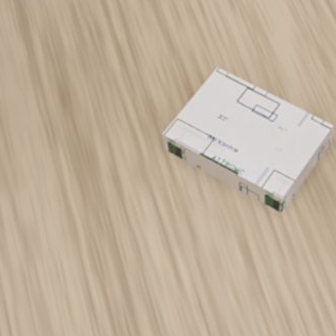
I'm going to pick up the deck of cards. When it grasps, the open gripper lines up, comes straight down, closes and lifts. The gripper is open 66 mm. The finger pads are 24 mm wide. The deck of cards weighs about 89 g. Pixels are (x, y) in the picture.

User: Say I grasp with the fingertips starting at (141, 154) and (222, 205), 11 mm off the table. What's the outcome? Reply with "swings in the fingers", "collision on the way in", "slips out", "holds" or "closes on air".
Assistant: closes on air
